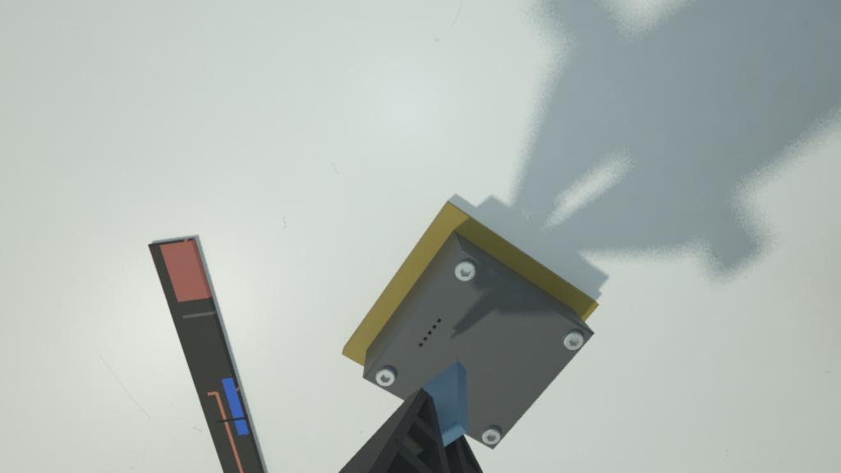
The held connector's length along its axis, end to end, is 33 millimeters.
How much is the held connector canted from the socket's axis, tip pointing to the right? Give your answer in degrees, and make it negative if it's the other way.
7.0

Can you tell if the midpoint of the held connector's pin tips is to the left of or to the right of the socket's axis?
Right

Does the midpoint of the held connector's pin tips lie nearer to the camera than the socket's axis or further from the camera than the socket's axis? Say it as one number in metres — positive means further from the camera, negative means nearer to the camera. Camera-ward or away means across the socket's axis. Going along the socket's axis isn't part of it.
0.005

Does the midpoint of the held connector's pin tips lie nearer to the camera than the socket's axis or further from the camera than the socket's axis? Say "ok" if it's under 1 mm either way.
Further

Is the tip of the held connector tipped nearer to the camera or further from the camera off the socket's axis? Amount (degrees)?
Further, 6.5 deg

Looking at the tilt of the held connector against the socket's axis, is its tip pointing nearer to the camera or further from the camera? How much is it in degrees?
Further, 6.5 deg

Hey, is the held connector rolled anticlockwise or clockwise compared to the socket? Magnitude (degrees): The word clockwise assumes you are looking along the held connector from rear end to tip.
Clockwise, 15.3 deg

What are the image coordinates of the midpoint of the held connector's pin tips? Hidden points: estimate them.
[443, 368]

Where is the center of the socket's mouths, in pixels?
[430, 332]

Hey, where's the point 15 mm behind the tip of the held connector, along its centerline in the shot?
[441, 397]

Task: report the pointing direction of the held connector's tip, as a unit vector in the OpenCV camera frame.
[0.10, -0.20, 0.98]

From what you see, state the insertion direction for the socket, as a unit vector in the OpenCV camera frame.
[-0.04, -0.29, 0.96]

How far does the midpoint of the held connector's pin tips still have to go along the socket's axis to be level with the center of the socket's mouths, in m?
0.013 m

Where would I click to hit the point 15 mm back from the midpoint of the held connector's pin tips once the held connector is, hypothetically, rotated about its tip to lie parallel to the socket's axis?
[449, 402]

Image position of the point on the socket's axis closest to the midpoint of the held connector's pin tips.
[433, 355]

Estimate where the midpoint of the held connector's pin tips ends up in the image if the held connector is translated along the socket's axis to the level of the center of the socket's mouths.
[439, 345]
